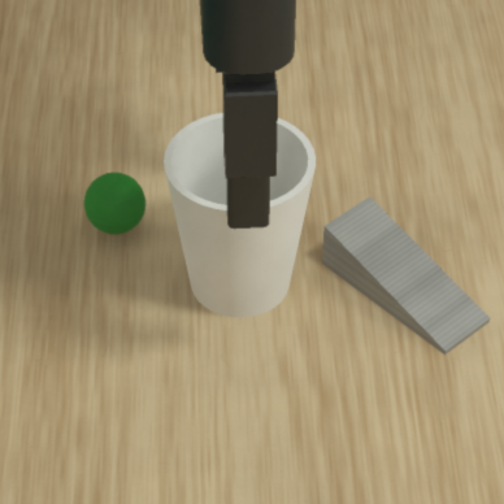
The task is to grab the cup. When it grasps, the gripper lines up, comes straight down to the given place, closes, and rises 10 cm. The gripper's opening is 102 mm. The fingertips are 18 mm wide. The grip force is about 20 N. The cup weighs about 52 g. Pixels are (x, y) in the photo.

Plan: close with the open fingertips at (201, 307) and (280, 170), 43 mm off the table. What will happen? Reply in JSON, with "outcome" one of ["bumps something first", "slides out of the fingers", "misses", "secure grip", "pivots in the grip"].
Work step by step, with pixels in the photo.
Way in: clear.
The fingers overlap it by 39 mm from their tips.
Width at the pads: 66 mm
Once gripped, the pads press on it head-on.
Weight: about 52 g
Center of mass: (239, 226), 6 mm horizontally from the middle of where it's gripped
The pads can hold that.
Answer: {"outcome": "secure grip"}
